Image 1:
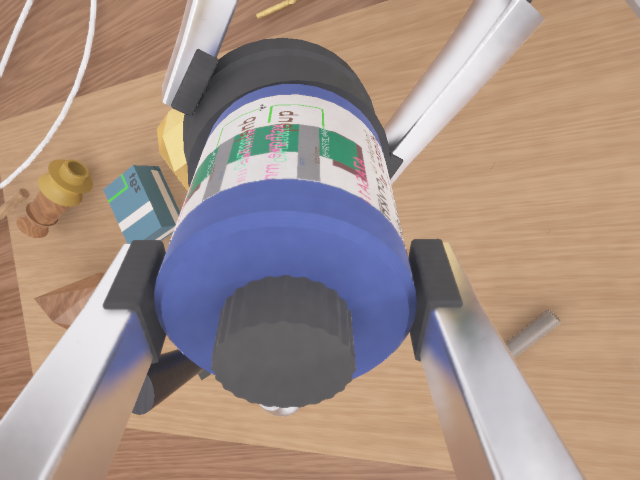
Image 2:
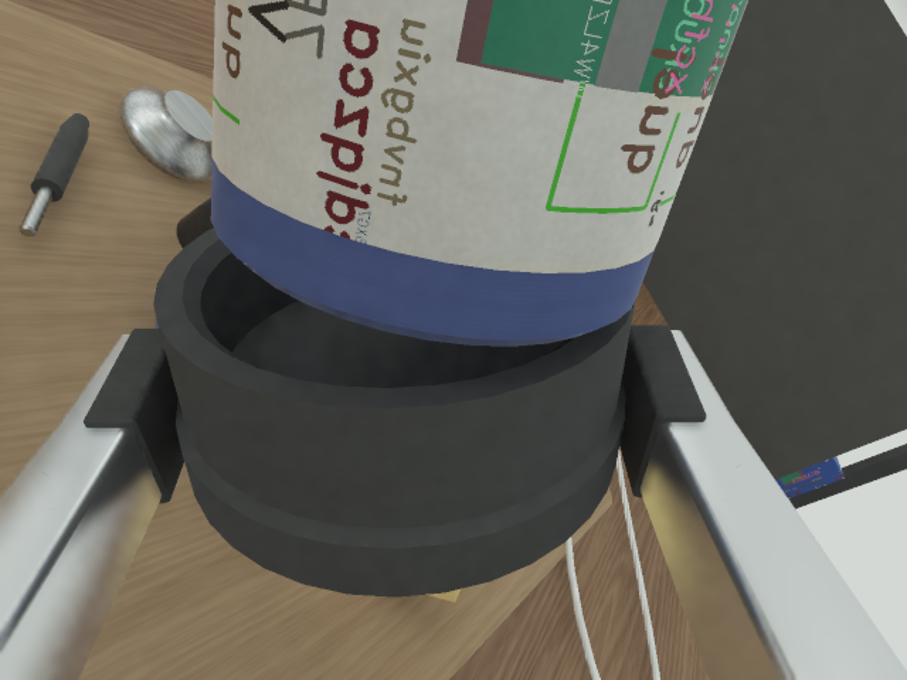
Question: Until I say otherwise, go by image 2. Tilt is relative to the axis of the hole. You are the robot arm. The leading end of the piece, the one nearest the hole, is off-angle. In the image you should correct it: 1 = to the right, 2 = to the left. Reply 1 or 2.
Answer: 1
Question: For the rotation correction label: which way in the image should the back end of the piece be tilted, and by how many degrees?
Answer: Left, 11°
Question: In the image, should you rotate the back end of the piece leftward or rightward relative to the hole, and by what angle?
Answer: Leftward, 11°
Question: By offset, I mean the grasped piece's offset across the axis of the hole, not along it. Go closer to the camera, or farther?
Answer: Farther.
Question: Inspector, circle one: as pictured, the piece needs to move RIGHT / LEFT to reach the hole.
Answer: Left
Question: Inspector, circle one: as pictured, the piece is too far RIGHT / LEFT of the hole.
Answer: Right
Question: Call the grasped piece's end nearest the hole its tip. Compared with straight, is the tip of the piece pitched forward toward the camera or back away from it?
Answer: The tip is pitched forward toward the camera.
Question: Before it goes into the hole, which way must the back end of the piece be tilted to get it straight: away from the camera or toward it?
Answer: The back end must be tilted 3° toward the camera.
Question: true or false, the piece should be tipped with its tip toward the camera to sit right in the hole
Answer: false
